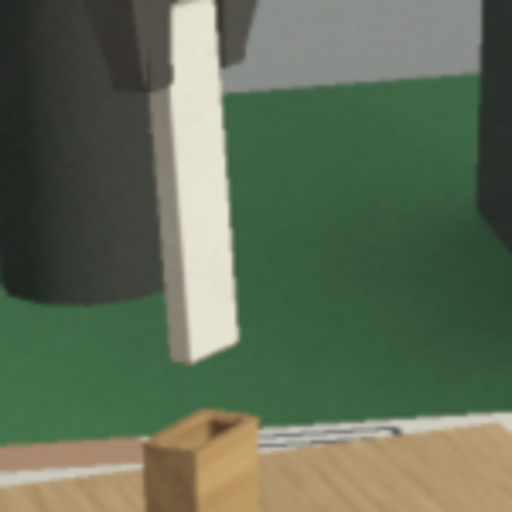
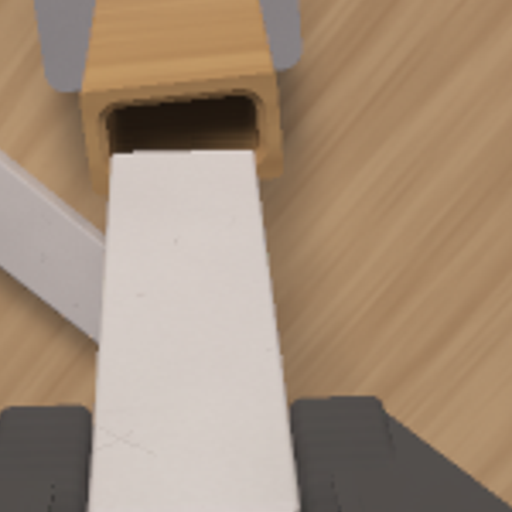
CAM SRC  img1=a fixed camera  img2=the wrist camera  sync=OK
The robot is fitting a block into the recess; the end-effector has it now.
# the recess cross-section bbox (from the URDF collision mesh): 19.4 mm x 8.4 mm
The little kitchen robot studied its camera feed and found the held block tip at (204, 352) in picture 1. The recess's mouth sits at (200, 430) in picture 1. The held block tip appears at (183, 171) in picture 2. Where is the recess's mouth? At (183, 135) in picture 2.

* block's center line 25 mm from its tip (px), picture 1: (195, 234)
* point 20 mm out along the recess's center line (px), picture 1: (198, 339)
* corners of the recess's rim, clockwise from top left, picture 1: (158, 441), (207, 414), (241, 419), (193, 446)
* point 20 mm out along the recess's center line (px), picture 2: (184, 191)
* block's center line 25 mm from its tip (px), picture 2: (186, 269)
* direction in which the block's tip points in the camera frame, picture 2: [-0.02, -0.52, 0.85]
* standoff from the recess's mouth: 17.2 mm
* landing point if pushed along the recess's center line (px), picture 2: (181, 124)
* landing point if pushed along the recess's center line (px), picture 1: (206, 430)
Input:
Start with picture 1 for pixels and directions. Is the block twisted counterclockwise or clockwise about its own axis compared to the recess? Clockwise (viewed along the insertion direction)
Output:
clockwise
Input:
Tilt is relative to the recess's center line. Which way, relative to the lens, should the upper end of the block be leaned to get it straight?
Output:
Toward the lens
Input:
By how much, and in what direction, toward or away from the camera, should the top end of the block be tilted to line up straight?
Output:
2° toward the camera
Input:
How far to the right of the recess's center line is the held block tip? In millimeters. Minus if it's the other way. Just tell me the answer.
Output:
1.2
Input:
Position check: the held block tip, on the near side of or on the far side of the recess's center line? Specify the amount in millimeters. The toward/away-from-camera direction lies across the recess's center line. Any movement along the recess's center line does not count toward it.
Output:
0.7 mm to the near side
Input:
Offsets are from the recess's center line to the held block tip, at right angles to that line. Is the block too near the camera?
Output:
Yes
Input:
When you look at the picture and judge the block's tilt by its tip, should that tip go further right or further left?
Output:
The tip should go further left.
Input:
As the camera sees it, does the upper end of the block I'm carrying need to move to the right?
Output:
Yes
